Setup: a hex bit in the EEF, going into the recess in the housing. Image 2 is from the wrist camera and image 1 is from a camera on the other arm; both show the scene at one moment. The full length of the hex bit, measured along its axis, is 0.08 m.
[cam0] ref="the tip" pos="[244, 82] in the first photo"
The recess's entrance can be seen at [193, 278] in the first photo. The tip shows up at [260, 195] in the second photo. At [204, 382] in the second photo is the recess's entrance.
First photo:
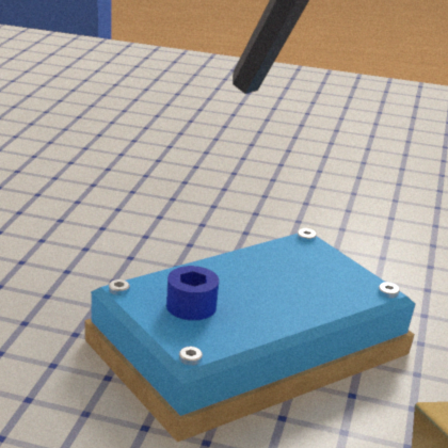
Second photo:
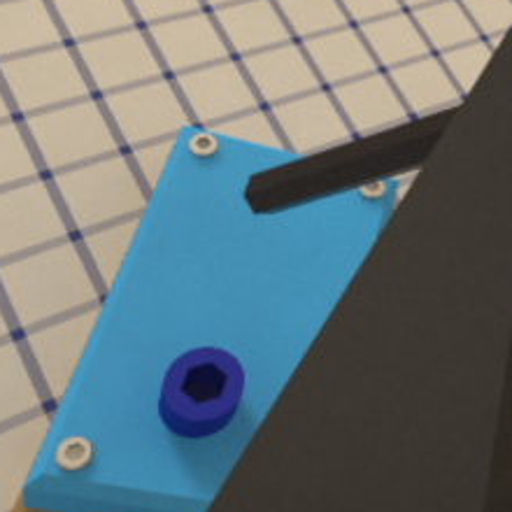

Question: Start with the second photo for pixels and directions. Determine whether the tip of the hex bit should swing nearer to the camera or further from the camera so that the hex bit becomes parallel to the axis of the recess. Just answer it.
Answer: nearer
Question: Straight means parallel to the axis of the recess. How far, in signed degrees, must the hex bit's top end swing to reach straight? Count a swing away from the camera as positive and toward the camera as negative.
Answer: +8°
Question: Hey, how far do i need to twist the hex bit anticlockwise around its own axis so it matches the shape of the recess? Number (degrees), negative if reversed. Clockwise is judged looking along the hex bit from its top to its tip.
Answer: 0
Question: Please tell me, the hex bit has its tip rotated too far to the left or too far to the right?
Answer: Too far to the left.
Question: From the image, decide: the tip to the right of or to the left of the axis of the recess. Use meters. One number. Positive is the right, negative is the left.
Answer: 0.0005
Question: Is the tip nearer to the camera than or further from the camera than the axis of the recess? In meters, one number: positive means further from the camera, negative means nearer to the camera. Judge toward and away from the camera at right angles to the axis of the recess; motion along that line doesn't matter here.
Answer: 0.0098
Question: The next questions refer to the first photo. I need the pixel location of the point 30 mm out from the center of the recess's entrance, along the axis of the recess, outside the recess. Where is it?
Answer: [202, 163]
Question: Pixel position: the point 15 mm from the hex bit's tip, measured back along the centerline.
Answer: [271, 33]
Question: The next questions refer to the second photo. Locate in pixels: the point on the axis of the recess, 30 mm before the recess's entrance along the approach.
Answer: [225, 304]
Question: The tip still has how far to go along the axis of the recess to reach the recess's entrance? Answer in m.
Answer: 0.0465 m
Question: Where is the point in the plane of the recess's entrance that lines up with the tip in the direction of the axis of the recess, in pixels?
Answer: [222, 330]
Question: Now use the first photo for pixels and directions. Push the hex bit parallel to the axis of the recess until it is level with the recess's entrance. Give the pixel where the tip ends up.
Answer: [225, 269]
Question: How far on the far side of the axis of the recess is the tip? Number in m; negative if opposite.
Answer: 0.0059
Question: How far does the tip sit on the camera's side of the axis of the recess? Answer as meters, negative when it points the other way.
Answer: -0.0059
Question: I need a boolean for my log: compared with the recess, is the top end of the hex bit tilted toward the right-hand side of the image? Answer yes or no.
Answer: yes
